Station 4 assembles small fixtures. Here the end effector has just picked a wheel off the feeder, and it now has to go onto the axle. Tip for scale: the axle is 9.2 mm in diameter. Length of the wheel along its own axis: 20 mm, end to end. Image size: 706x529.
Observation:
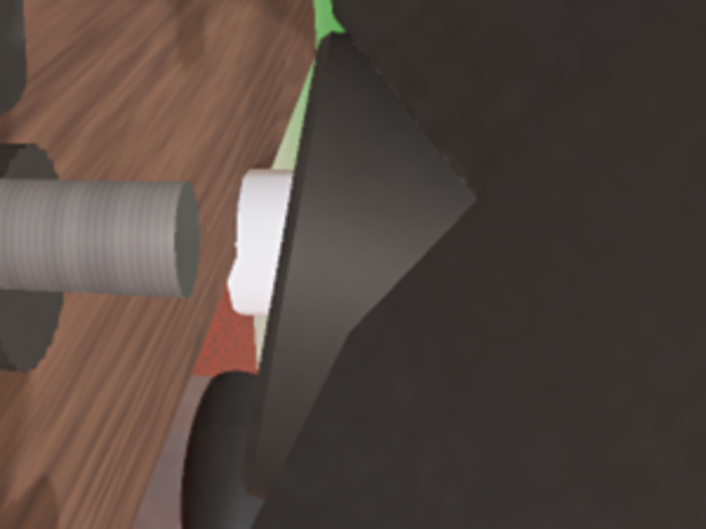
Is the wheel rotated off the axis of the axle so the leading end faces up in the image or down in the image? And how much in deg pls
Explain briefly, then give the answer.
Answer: Leading end at (281, 256)
10 mm back along its center line: (409, 282)
If it were straight, that would be at (411, 260)
The difference has a component of 22.3 px down in the image
At about 12.81 px/mm, that's 22.3 / 12.81 = 1.7 mm
Its tail end leans asin(1.7 / 10) = 10° that way, so its leading end points up in the image
Answer: up, 10°
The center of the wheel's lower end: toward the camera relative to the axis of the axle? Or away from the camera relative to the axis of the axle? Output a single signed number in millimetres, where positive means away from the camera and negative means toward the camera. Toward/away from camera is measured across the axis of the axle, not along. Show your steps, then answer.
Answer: Leading end at (281, 256), axle at (187, 239)
Gap along the axis ≈ 6.5 mm
Pushed straight on, it lands at (203, 253)
Its miss has a component of 15.8 px away from the camera
Scale that way ≈ 2.57 px/mm
Offset = 15.8 / 2.57 = 6.1 mm
Answer: 6.1
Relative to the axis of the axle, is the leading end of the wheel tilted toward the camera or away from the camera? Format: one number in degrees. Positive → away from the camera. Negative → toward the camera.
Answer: -7
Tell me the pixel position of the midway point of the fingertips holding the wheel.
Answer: (420, 214)
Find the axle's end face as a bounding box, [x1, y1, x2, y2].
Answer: [174, 181, 199, 298]
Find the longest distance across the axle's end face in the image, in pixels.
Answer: 116 px
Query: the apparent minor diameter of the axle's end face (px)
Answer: 25 px
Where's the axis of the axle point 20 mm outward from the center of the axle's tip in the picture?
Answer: (461, 248)
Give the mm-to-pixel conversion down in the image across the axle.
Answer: 12.7
